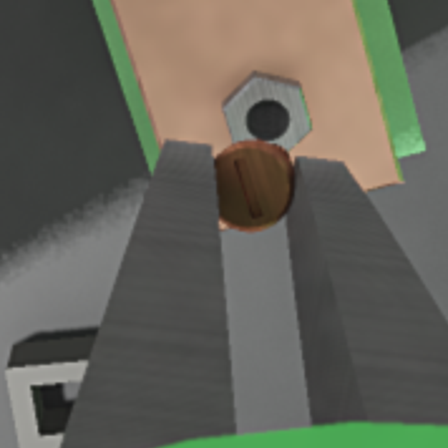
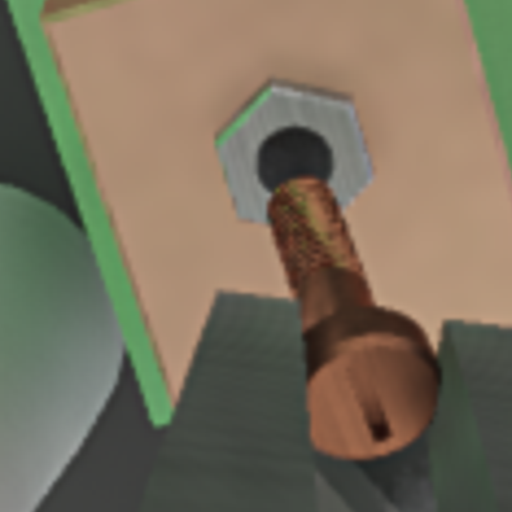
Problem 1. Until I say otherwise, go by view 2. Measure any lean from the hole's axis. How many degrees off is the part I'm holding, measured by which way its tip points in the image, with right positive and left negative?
-9°

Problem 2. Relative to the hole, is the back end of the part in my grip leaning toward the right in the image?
Yes

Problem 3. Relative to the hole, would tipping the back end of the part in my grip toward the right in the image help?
No

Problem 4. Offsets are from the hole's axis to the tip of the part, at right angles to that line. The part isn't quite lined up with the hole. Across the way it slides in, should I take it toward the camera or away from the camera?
away

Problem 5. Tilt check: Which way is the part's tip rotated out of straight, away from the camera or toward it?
The tip is rotated 16° toward the camera.
